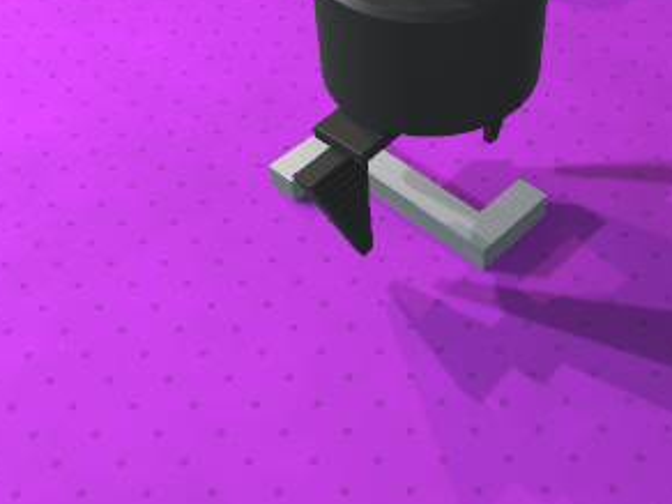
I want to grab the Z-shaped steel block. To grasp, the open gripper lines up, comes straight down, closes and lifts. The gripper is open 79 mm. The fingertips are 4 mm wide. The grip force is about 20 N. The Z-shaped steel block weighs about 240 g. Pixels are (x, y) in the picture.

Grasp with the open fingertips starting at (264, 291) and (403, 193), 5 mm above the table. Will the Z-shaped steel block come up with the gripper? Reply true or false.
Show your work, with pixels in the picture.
Way in: a finger hits the Z-shaped steel block at (401, 179).
Answer: false
